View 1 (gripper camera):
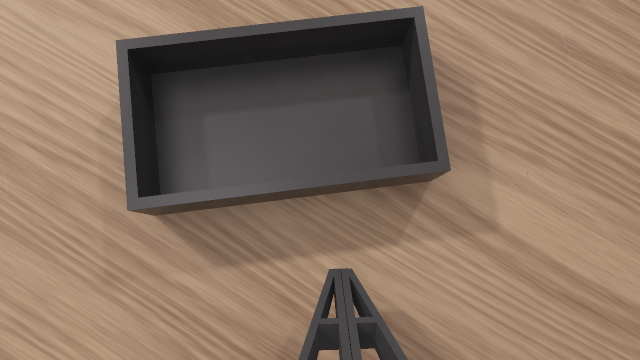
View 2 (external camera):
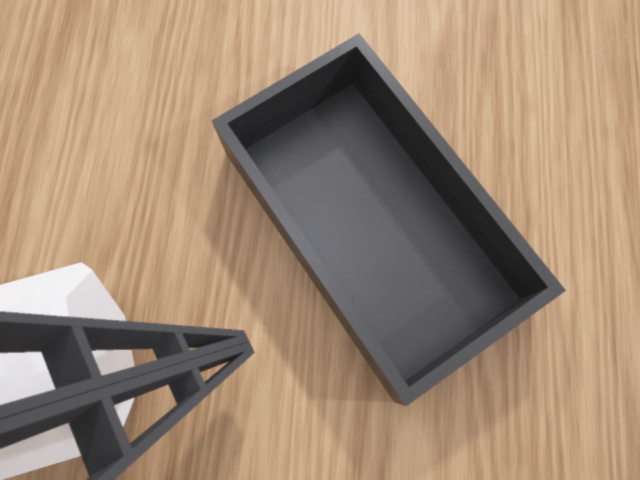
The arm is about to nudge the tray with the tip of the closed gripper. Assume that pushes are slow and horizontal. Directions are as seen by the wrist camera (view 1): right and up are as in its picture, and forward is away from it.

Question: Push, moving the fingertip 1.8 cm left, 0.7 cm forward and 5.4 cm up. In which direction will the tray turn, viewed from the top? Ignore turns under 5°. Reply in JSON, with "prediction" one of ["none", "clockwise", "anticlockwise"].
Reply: {"prediction": "none"}

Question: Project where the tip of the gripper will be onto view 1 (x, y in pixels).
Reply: (290, 127)

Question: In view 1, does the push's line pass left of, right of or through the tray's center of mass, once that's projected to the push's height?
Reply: Through it

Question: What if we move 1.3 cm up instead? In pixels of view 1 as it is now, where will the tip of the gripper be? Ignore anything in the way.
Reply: (340, 241)

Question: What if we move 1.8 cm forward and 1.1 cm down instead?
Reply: (338, 295)

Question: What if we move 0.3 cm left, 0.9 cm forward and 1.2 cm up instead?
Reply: (330, 239)

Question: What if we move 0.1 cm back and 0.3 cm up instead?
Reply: (340, 270)
